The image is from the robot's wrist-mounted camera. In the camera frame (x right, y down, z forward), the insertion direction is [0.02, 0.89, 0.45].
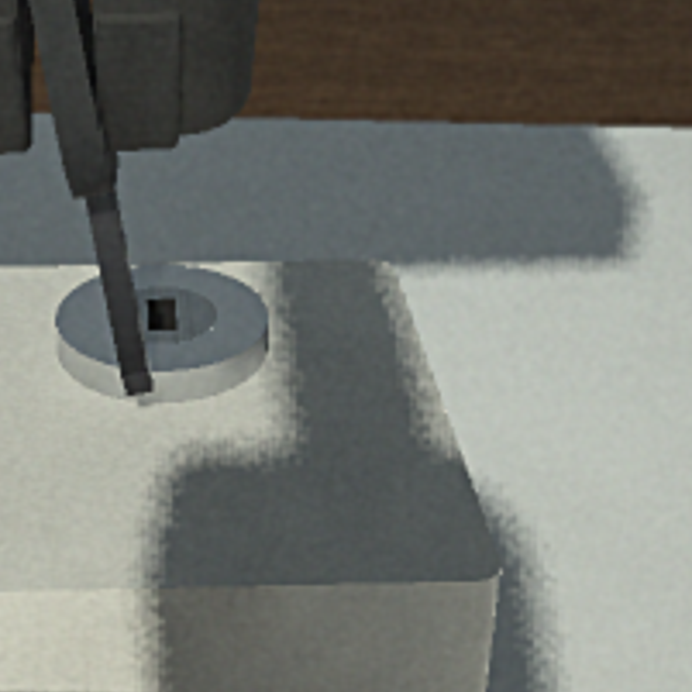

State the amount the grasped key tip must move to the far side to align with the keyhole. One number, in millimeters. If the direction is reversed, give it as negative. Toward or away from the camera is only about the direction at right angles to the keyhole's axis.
18.1
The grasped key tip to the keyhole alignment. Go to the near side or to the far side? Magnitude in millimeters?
18.1 mm to the far side
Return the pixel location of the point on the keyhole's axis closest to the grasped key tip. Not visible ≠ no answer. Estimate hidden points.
[161, 302]
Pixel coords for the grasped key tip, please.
[140, 390]
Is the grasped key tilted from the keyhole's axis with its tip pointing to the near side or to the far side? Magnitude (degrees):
13.3° to the near side
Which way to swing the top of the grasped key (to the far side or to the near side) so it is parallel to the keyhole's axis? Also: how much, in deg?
13.3° to the near side
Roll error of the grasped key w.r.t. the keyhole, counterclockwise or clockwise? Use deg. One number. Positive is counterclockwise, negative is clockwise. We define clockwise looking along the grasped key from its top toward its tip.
0.7
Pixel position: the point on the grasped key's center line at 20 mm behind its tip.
[102, 200]
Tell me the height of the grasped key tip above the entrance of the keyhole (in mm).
1.6
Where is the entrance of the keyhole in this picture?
[161, 314]
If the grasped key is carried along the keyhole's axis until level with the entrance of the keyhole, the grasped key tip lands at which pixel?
[140, 404]
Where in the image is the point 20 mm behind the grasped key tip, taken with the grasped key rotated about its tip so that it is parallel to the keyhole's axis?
[136, 212]
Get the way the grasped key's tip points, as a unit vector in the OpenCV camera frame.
[0.18, 0.96, 0.23]
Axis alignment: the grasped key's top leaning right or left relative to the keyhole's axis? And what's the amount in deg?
9.6° left
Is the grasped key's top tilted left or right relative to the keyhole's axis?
left
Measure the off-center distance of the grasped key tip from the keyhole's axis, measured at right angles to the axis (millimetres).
18.3
